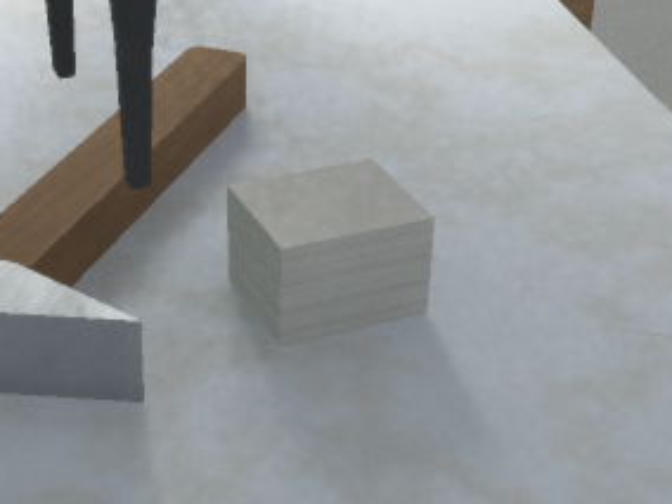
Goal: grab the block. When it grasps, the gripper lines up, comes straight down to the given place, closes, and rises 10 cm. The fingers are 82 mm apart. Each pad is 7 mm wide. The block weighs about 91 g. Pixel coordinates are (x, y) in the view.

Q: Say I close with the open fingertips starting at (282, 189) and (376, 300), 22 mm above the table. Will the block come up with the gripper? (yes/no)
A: yes
